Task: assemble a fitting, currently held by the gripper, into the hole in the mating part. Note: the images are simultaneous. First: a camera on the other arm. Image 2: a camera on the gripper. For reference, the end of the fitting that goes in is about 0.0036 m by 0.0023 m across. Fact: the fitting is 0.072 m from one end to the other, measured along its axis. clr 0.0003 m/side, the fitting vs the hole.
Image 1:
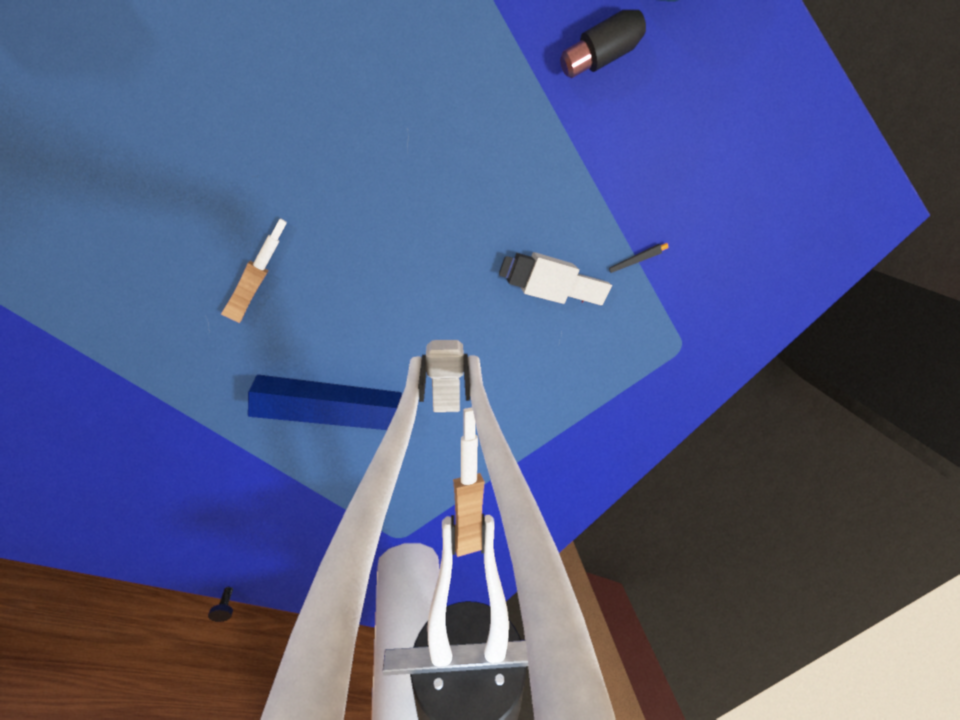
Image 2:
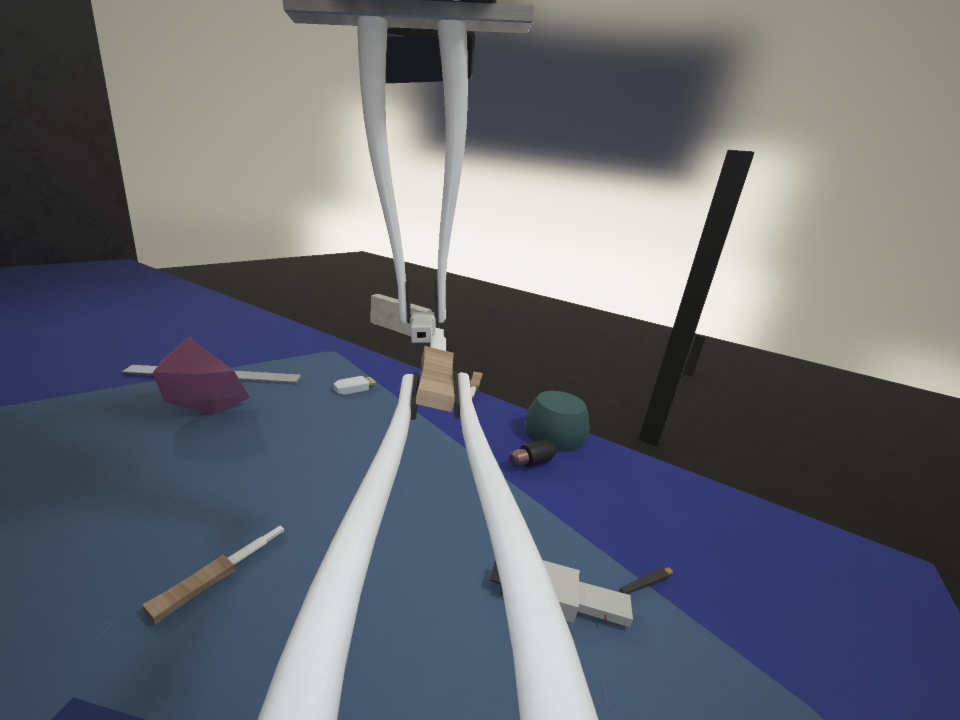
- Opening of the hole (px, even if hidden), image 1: (446, 406)
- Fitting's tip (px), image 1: (469, 409)
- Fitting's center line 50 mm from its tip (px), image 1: (468, 511)
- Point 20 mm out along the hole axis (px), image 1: (448, 450)
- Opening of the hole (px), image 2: (421, 334)
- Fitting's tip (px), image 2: (439, 330)
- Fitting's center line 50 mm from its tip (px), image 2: (436, 372)
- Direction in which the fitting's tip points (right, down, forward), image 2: [-0.07, -0.34, 0.94]
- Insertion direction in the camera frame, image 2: [-0.08, -0.34, 0.94]
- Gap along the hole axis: 1 mm
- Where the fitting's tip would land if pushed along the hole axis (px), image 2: (439, 330)
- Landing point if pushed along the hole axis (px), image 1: (469, 408)
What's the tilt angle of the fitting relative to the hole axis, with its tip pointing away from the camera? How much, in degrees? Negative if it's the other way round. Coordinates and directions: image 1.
0
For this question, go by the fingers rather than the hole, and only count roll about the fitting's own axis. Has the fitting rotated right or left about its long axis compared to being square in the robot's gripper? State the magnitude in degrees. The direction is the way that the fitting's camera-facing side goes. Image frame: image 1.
Hard to tell from this view: somewhere between 0 degrees and 30 degrees right. A closer look or another angle would help.
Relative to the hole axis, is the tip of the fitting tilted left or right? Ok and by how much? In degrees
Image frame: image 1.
Right, 1 degree
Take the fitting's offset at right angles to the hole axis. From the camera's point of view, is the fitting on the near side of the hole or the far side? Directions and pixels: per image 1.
The near side.
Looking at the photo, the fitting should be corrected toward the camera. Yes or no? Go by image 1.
No
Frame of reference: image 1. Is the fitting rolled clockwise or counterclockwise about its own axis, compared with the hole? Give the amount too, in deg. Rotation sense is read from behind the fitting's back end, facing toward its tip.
Unclear from this view: probably between 29 degrees clockwise and 1 degree counterclockwise. I'd look again from closer, or from another side.
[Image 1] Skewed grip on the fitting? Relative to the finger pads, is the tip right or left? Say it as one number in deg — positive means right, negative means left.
+1
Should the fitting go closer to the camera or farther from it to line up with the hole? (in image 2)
Farther
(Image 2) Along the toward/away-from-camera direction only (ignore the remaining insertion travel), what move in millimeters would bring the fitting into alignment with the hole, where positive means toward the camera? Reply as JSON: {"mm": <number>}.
{"mm": -3}
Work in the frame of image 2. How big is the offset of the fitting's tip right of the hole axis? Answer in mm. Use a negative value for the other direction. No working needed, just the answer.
+8
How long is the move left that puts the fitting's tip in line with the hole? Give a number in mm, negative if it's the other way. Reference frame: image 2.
+8
